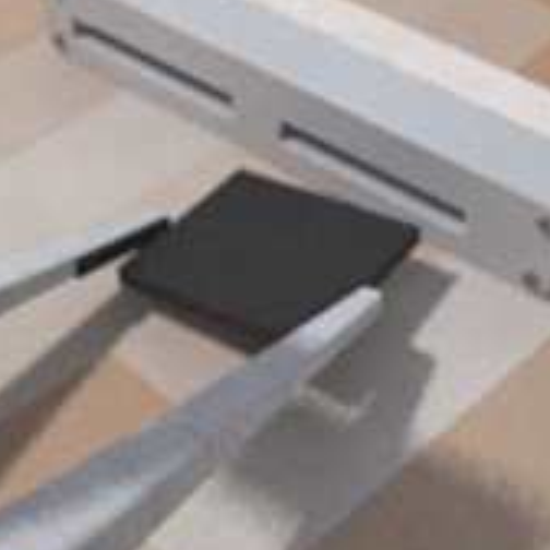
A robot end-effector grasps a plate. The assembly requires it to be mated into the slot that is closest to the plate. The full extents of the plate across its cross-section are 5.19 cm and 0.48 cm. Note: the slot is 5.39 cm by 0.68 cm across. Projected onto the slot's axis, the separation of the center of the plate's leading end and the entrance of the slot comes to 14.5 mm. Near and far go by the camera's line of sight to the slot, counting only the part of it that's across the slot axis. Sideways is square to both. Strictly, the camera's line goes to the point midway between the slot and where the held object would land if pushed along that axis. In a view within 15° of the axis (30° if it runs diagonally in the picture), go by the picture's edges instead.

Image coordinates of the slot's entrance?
x=369, y=176

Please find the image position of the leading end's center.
x=327, y=203

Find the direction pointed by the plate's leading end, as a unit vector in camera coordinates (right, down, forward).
[0.56, -0.48, 0.68]

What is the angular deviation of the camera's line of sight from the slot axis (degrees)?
49°

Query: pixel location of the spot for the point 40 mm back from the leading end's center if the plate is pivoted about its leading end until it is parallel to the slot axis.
x=229, y=301

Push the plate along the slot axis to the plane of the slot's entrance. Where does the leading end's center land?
x=359, y=171

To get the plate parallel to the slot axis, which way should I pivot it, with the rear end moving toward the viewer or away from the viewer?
away

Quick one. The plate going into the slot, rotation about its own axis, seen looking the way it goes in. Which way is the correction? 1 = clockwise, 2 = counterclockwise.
1

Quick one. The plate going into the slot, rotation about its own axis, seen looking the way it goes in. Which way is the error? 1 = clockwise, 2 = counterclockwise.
2

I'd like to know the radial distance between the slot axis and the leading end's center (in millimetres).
3 mm
